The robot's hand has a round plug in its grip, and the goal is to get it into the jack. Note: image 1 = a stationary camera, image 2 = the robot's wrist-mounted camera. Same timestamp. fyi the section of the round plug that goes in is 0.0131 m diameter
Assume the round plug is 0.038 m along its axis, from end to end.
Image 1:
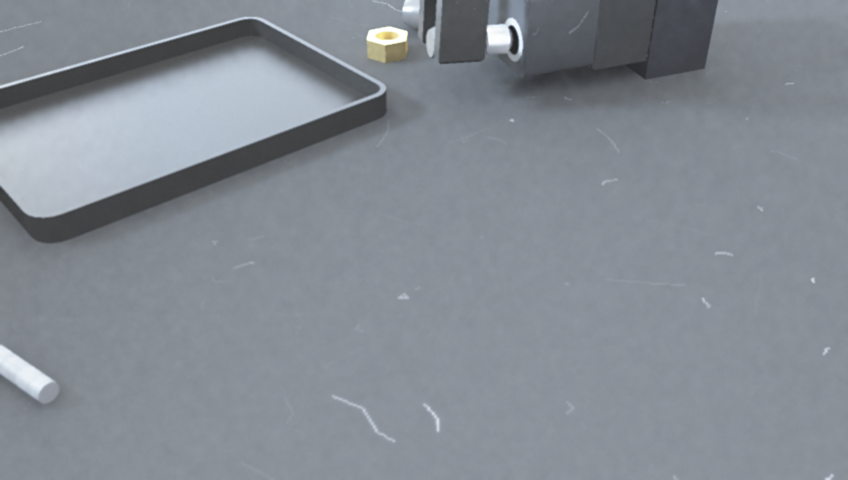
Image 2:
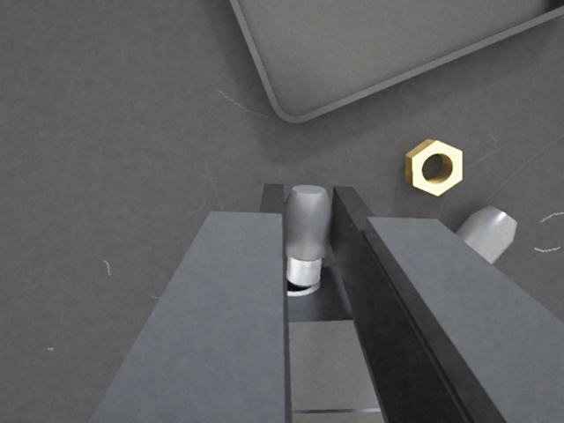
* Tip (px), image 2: (302, 281)
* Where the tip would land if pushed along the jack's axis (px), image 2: (303, 282)
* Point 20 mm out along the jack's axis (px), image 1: (473, 46)
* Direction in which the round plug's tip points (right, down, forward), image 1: [0.96, -0.11, 0.26]
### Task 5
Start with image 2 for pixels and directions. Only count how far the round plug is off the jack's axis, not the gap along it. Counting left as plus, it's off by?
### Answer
-3.0 mm
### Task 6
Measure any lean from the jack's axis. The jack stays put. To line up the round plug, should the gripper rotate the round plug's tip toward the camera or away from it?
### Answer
Rotate the tip 3° toward the camera.
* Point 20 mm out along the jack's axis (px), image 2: (293, 236)
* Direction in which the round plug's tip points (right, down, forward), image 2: [-0.04, 0.94, 0.33]
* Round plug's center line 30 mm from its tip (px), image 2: (307, 209)
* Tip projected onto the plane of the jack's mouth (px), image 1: (509, 38)
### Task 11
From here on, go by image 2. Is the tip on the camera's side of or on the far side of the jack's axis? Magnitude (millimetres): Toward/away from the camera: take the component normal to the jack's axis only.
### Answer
Far side, 0.5 mm
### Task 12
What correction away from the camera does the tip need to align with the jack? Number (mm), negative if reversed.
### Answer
-0.5
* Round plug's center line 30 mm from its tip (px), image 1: (446, 42)
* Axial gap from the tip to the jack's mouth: 0.7 mm
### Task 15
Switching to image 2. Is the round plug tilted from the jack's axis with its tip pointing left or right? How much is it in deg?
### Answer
Left, 5 deg
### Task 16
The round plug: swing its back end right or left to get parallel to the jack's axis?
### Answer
Left
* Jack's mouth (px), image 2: (295, 283)
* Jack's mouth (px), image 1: (512, 39)
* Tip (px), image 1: (508, 38)
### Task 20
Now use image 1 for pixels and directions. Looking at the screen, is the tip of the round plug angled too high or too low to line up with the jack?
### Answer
Too low
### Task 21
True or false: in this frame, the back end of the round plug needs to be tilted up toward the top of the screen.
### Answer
False
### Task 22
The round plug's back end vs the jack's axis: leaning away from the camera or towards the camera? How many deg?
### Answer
Away, 4 deg
